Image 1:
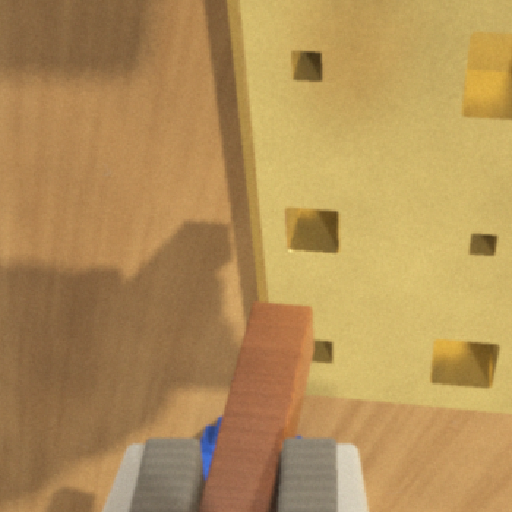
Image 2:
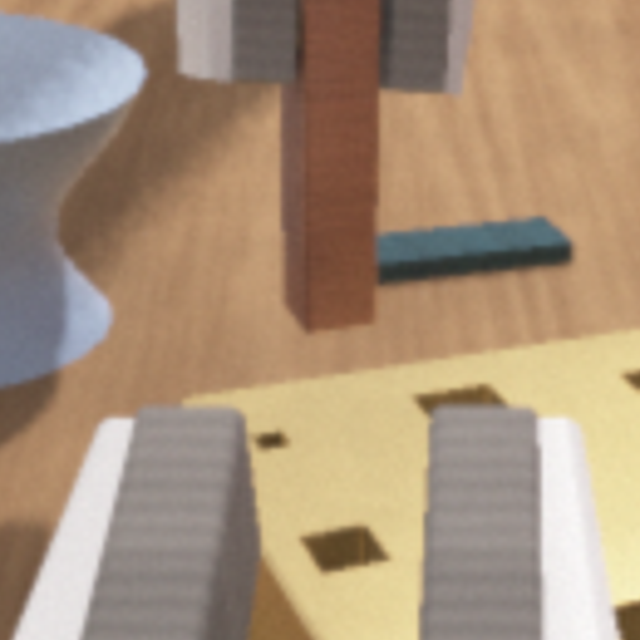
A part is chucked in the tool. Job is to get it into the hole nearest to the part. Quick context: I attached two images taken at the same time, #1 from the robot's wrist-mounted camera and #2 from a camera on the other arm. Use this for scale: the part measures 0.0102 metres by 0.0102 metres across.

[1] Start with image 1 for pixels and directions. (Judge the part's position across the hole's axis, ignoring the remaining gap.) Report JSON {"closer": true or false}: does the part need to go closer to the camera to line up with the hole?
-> {"closer": false}
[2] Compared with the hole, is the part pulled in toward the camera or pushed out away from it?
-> Pulled in
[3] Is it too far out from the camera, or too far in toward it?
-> Too far in toward the camera, 7 mm.
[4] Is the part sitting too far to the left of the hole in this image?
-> Yes
